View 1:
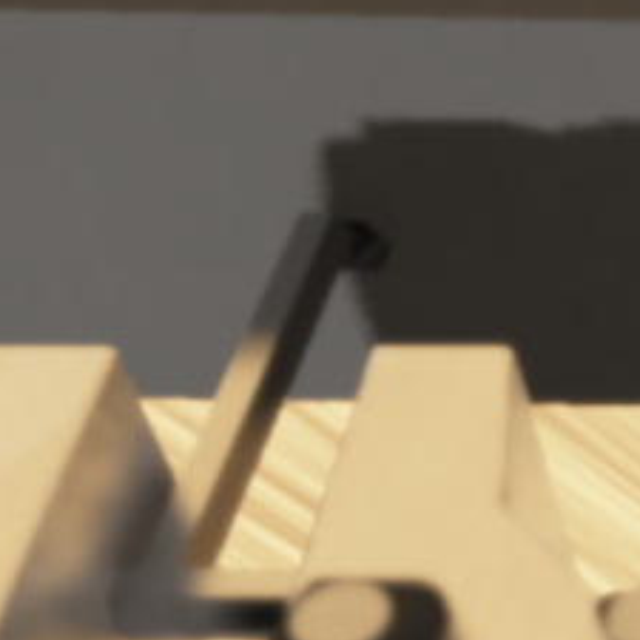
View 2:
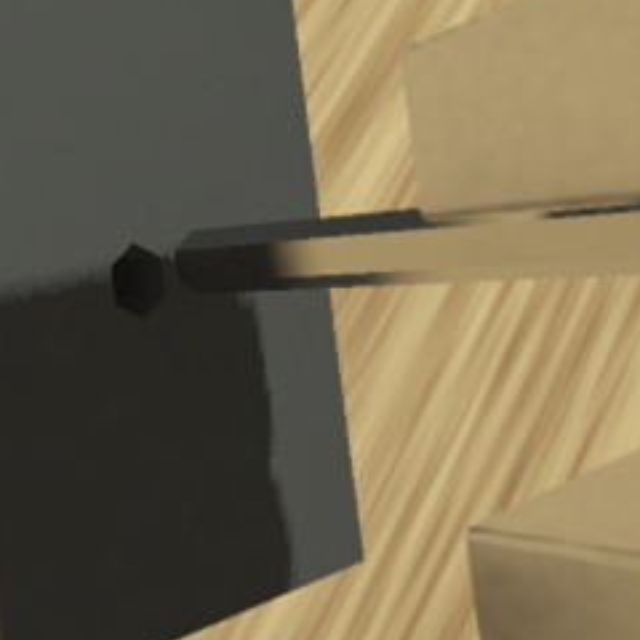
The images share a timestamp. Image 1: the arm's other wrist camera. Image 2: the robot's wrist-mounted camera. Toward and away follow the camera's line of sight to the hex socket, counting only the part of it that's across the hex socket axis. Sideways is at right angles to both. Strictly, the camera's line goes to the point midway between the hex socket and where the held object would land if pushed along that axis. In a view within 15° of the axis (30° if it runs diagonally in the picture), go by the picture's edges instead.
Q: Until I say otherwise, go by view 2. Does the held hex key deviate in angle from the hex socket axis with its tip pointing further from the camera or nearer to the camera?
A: Nearer

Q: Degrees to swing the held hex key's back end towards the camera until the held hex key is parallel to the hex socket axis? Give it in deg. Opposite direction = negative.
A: 2

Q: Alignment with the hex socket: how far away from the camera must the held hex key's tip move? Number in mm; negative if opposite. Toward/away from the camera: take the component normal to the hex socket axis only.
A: -3
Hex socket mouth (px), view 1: (354, 246)
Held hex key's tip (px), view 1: (324, 232)
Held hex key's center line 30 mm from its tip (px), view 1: (184, 552)
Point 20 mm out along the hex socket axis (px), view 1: (274, 454)
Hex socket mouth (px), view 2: (138, 280)
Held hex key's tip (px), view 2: (193, 262)
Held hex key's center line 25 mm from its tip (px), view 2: (567, 235)
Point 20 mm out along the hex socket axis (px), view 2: (394, 268)
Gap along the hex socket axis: 2 mm
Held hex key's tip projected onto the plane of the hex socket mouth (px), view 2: (169, 263)
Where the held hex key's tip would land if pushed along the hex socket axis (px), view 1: (332, 211)
